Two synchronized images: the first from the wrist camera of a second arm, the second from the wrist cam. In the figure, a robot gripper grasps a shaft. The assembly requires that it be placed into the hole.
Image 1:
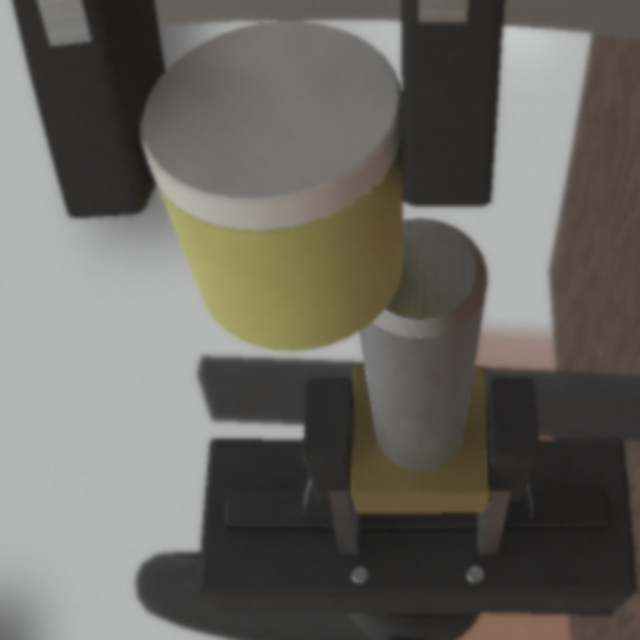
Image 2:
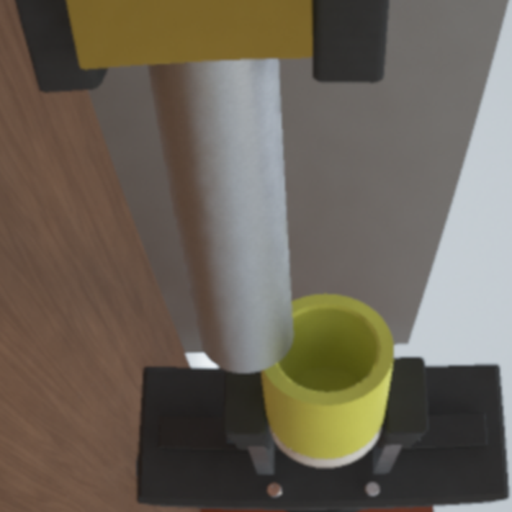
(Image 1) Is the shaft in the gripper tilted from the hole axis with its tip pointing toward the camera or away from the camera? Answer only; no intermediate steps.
toward

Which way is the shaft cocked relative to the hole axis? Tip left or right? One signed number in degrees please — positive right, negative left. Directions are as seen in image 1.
-1.3

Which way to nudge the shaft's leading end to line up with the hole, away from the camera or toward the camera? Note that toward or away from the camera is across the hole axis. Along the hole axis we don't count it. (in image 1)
away

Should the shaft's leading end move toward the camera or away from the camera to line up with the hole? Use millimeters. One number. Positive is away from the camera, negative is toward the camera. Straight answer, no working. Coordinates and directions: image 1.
+2.0

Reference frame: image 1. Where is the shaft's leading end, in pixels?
(419, 269)

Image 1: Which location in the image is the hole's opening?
(299, 260)

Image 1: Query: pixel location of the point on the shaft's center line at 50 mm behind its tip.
(419, 390)

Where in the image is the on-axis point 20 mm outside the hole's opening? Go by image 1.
(312, 328)

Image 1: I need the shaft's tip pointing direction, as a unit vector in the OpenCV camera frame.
[-0.01, -0.30, -0.95]

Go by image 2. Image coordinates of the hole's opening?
(326, 346)

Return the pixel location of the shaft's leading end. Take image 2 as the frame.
(247, 341)

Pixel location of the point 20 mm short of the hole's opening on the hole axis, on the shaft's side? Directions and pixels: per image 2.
(327, 290)

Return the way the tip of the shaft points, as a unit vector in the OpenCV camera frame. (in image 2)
[0.00, 0.74, 0.67]

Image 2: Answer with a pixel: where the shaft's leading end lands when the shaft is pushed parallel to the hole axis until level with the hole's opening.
(248, 347)

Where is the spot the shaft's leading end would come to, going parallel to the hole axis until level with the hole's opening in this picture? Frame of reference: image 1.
(419, 260)
